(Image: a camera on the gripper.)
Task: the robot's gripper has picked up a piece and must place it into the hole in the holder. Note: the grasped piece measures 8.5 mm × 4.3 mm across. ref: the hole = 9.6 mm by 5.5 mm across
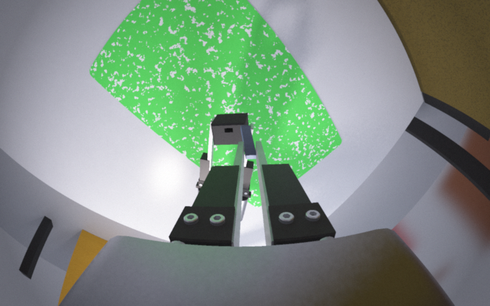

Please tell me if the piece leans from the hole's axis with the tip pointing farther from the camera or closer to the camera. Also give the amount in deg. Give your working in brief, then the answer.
Tip at [245, 126]
30 mm back along its center line: [249, 149]
If it were straight, that would be at [241, 141]
The difference has a component of 6.4 px farther from the camera
At about 1.08 px/mm, that's 6.4 / 1.08 = 5.9 mm
Its back end leans asin(5.9 / 30) = 11° that way, so its tip points closer to the camera
Answer: closer, 11°
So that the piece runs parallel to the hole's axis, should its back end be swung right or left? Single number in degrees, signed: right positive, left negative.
-16
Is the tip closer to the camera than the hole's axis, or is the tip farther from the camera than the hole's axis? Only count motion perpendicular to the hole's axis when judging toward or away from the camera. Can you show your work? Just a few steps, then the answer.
Tip at [245, 126], hole at [228, 130]
Gap along the axis ≈ 26.6 mm
Pushed straight in, it lands at [247, 117]
Its miss has a component of 17.9 px closer to the camera
Scale that way ≈ 0.84 px/mm
Offset = 17.9 / 0.84 = 21.3 mm
Answer: closer
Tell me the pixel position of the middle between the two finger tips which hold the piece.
[250, 150]
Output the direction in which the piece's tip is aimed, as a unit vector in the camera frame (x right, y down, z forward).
[-0.12, -0.72, 0.68]
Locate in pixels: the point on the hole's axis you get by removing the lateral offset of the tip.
[224, 141]
